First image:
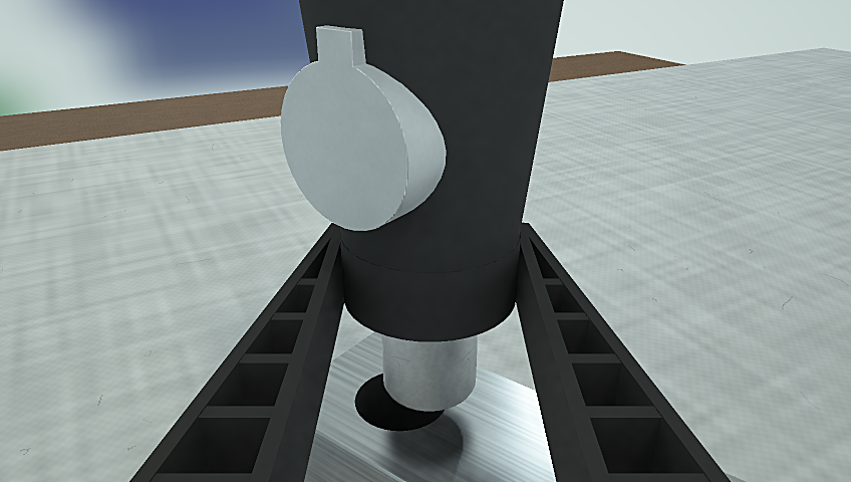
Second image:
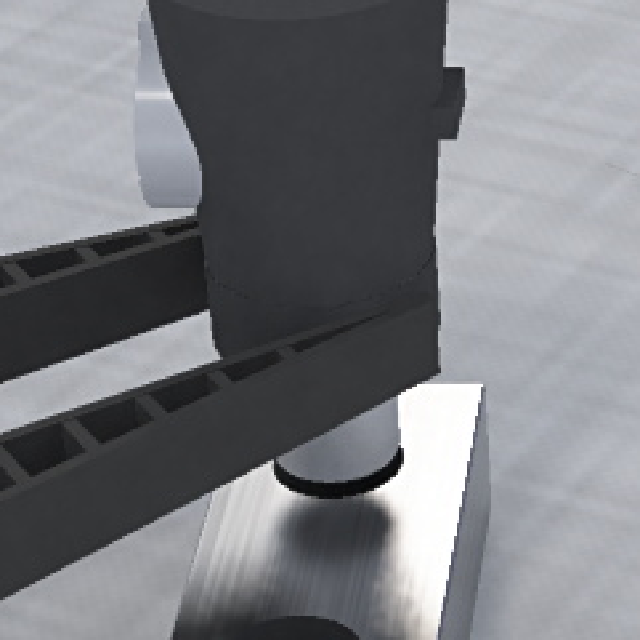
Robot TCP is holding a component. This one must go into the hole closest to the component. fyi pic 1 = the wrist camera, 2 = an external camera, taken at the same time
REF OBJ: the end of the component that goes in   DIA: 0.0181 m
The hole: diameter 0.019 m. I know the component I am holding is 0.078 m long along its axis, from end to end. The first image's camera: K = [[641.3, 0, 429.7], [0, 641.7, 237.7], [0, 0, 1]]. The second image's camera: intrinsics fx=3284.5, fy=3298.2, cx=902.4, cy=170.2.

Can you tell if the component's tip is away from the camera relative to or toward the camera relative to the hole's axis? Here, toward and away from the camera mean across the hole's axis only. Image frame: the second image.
toward

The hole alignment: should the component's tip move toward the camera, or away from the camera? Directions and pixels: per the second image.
away

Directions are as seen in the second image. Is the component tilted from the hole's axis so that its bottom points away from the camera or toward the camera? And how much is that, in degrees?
0 deg
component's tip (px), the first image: (429, 381)
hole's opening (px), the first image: (401, 398)
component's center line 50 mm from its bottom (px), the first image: (430, 135)
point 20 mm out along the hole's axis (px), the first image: (399, 315)
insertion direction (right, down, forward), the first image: [0.00, 0.90, 0.43]
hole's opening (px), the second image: (338, 461)
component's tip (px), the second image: (337, 447)
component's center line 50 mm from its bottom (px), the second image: (311, 138)
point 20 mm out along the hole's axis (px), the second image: (329, 343)
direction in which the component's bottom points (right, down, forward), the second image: [-0.02, 0.87, 0.49]
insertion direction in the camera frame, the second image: [-0.01, 0.87, 0.48]
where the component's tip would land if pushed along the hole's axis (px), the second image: (340, 486)
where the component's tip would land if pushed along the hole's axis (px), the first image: (429, 408)

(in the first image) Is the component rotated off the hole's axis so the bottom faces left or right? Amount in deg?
0 deg
